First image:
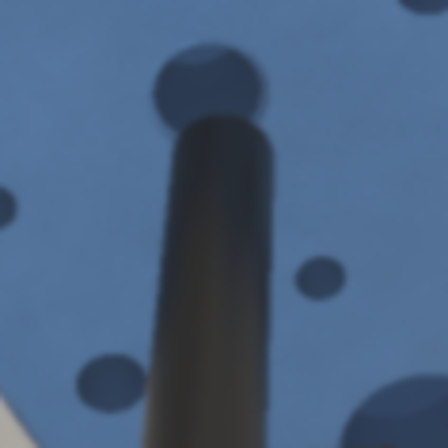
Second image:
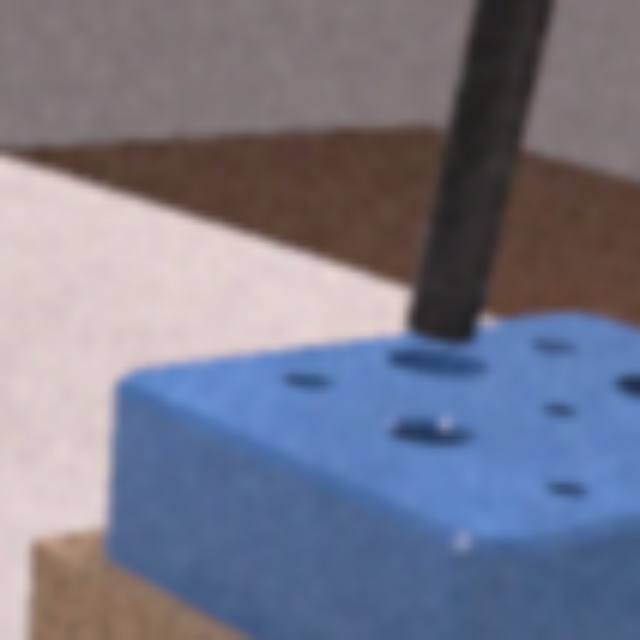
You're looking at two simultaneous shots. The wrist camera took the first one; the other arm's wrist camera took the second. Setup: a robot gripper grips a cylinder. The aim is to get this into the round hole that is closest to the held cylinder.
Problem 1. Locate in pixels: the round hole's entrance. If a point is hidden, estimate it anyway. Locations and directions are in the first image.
(207,95)

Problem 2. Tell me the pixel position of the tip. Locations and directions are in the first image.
(223,158)

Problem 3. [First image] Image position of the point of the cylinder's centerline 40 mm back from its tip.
(206,403)

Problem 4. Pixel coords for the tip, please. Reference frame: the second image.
(439,331)

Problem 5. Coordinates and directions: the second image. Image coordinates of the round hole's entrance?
(429,431)

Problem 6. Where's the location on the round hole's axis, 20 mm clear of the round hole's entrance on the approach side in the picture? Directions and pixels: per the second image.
(445,295)

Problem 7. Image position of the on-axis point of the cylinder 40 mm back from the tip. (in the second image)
(501,60)

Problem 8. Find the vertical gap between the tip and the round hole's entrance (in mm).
14.8 mm

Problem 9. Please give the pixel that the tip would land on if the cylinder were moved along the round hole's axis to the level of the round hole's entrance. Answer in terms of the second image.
(428,430)

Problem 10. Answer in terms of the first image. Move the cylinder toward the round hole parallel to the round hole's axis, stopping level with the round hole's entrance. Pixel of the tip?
(210,94)

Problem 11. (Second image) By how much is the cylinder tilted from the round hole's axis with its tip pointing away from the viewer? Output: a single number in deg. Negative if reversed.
6

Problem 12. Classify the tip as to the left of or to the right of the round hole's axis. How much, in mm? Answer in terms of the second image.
left, 0.2 mm

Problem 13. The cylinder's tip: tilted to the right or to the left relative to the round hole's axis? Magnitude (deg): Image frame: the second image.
left, 6°

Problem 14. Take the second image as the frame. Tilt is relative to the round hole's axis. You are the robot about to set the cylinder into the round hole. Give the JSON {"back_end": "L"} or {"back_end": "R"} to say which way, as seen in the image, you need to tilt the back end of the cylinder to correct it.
{"back_end": "L"}

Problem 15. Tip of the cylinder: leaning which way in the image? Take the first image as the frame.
Right

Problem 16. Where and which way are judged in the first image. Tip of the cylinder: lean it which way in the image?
Left
